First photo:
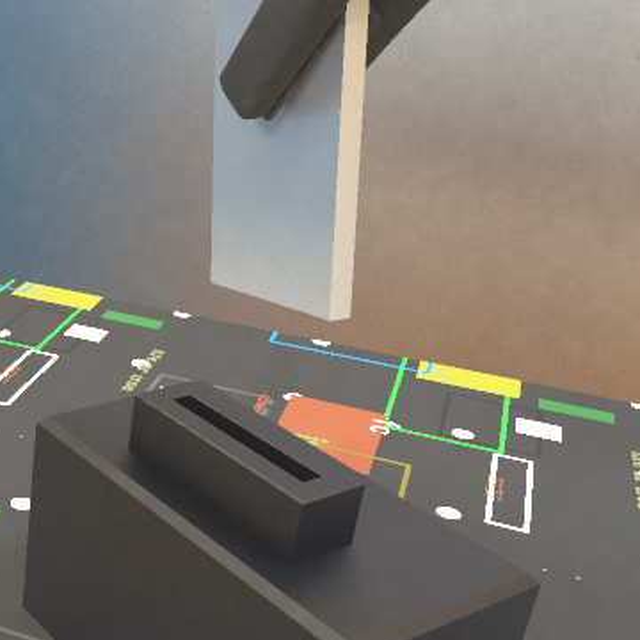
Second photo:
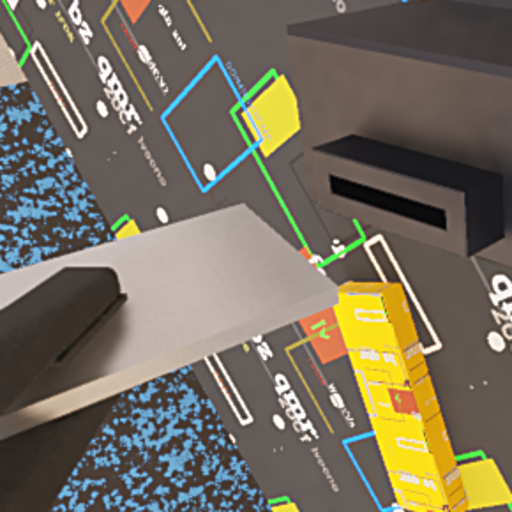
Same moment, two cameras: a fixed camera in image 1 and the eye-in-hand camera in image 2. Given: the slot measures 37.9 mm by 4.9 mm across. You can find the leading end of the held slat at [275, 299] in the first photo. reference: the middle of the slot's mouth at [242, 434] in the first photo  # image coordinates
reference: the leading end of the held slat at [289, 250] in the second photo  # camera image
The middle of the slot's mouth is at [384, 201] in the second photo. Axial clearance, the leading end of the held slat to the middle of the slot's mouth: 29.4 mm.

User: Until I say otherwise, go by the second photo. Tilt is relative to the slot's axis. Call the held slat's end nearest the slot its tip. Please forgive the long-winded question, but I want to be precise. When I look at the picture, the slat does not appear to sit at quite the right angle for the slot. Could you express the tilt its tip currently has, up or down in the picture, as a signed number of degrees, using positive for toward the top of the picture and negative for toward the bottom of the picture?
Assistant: -4.8°
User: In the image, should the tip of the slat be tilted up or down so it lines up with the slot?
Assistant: up
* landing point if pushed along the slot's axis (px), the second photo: [392, 205]
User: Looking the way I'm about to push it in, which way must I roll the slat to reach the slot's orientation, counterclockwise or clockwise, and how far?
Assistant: Counterclockwise, 9.7°.
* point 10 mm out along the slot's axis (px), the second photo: [352, 215]
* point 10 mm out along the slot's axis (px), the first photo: [250, 389]
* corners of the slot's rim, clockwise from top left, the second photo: [328, 174], [445, 210], [446, 230], [330, 193]
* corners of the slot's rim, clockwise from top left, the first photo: [171, 398], [190, 394], [322, 475], [303, 481]
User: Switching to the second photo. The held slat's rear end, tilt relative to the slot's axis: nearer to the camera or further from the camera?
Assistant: further
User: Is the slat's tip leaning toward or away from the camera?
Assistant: It's leaning toward the camera.
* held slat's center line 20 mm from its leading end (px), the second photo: [193, 283]
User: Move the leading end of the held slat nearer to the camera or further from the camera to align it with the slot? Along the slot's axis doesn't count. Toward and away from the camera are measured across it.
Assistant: further
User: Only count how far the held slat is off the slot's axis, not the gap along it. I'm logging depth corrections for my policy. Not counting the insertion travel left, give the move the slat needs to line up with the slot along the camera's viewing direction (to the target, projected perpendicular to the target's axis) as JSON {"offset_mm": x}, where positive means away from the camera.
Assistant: {"offset_mm": 2}
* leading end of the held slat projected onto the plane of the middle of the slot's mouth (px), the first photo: [250, 440]
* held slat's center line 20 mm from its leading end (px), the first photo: [279, 188]
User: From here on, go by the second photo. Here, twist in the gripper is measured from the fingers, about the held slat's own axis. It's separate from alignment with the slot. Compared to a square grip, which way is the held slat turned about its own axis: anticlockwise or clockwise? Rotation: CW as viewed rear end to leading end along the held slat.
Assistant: clockwise
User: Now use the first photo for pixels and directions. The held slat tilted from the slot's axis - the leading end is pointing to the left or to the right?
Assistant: right
